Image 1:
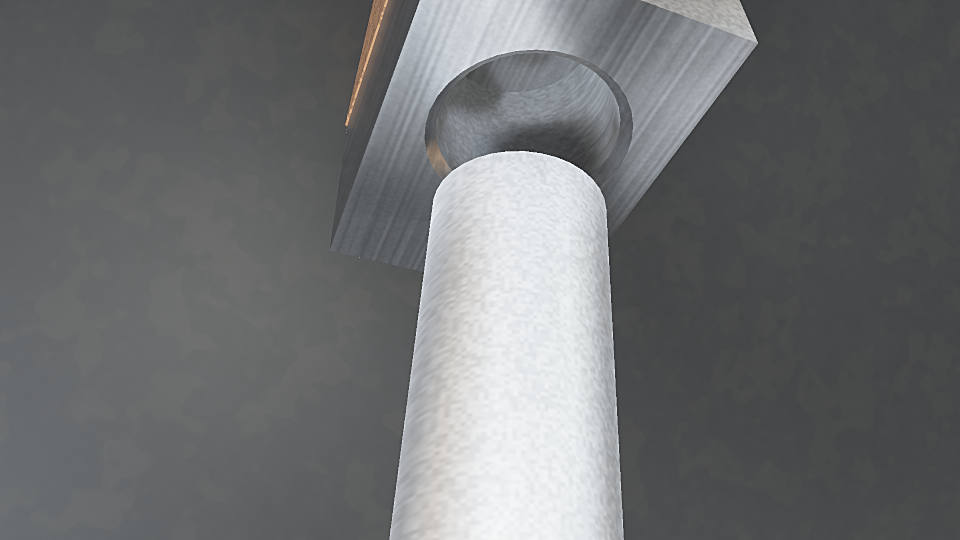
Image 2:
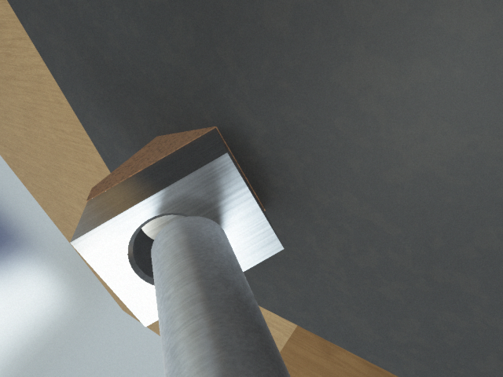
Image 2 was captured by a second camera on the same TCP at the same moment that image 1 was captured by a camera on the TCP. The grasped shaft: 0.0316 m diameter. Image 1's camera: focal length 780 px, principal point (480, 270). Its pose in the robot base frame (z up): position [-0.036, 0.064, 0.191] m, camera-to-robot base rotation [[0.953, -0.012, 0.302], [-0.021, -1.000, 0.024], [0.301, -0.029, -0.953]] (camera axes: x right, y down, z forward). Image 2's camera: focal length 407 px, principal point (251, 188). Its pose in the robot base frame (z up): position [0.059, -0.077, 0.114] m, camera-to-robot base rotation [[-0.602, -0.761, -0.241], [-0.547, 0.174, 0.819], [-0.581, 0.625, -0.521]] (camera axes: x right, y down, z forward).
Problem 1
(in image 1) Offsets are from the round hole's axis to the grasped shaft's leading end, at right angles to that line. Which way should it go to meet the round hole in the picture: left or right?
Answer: Right
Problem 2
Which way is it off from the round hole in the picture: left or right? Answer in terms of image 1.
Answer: Left
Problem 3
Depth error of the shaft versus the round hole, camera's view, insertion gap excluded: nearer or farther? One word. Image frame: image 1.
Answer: farther
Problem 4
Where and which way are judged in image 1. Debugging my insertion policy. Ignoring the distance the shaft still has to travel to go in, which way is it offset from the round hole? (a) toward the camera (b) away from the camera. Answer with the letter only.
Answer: b
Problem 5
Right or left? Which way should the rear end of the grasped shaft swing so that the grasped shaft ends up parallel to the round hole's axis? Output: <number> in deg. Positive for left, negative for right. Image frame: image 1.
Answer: -5
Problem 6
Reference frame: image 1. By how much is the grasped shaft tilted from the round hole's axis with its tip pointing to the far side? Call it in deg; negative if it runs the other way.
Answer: -2
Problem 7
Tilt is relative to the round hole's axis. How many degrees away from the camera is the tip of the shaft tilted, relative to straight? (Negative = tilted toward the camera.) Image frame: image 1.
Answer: -2°
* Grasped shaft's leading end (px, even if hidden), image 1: (519, 206)
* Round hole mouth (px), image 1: (528, 139)
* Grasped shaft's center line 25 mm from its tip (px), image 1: (514, 318)
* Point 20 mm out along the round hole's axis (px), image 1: (535, 218)
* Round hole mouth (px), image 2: (172, 252)
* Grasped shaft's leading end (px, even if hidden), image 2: (190, 248)
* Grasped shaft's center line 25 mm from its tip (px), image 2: (200, 284)
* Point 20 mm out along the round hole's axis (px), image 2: (173, 278)
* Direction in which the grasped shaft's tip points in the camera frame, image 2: [-0.28, -0.39, 0.88]
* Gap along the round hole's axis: 8.0 mm
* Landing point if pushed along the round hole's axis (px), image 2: (189, 238)
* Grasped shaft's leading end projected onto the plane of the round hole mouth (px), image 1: (516, 176)
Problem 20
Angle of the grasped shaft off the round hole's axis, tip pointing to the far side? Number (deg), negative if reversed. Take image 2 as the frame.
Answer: -1
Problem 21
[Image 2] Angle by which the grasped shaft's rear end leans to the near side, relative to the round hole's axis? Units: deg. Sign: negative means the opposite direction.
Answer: -1
